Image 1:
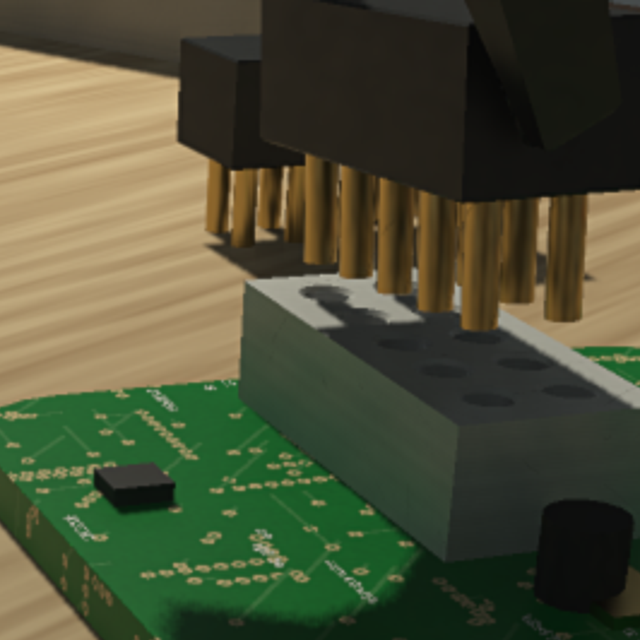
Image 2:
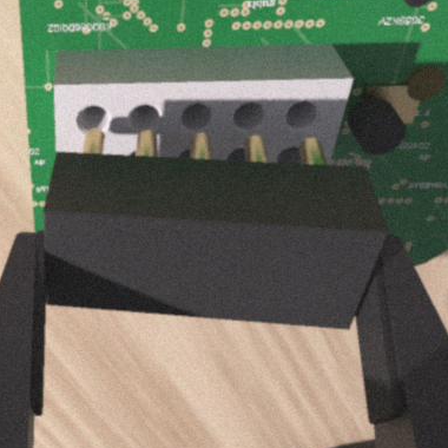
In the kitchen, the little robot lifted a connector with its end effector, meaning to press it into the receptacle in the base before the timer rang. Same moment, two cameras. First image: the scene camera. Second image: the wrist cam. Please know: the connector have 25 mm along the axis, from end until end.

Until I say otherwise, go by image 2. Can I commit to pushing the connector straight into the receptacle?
Not yet. Swing the connector's back end 5.4° right, pivoting on its leading end. Move the connector 1.2 mm toward the camera. Then push it straight in.
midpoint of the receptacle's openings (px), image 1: (441, 338)
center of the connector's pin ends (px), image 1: (433, 288)
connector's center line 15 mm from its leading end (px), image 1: (439, 120)
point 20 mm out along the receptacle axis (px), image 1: (461, 119)
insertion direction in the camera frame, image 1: [-0.03, 0.90, 0.43]
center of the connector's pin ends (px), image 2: (197, 163)
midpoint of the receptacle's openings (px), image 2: (194, 140)
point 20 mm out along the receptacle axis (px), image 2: (210, 216)
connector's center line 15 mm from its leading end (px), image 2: (199, 224)
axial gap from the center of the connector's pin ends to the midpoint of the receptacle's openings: 4.8 mm
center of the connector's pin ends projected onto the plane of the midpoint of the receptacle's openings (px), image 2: (193, 147)
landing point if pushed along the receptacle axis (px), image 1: (429, 339)
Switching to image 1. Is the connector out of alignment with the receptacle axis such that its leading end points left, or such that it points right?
right
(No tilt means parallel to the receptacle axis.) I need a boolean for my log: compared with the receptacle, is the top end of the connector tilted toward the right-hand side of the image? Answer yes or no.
no
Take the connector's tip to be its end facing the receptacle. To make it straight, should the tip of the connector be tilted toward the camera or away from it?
The tip should be tilted 4.3° away from the camera.
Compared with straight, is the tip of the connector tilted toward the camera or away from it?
The tip is tilted 4.3° toward the camera.
